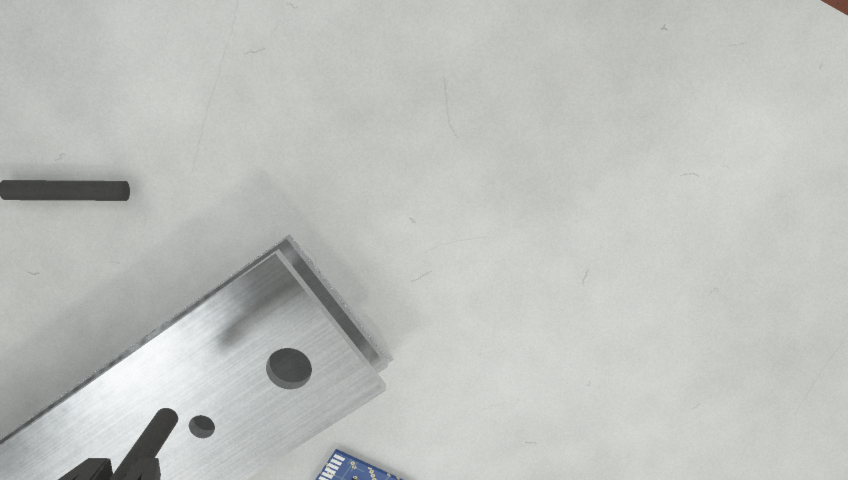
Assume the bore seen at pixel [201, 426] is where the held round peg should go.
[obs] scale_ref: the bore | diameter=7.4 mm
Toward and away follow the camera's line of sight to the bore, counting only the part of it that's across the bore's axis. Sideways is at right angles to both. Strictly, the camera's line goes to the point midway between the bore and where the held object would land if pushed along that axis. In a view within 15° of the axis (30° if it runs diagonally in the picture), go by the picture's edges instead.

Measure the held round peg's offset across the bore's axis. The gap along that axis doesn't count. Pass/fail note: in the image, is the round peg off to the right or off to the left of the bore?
Off to the left
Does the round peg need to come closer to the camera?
No.
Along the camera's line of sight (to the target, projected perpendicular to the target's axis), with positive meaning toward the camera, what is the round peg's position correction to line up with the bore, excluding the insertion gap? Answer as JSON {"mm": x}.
{"mm": -12.8}
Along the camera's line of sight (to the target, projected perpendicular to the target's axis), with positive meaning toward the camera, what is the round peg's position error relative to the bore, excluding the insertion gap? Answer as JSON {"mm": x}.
{"mm": 12.8}
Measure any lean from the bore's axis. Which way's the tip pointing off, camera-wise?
Toward the camera.
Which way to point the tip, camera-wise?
Away from the camera.
